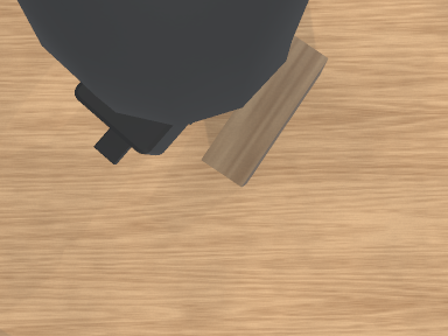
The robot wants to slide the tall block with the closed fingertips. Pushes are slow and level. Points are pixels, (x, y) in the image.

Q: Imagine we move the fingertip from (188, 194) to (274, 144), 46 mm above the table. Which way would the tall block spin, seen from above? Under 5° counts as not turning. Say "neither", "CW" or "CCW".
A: CCW
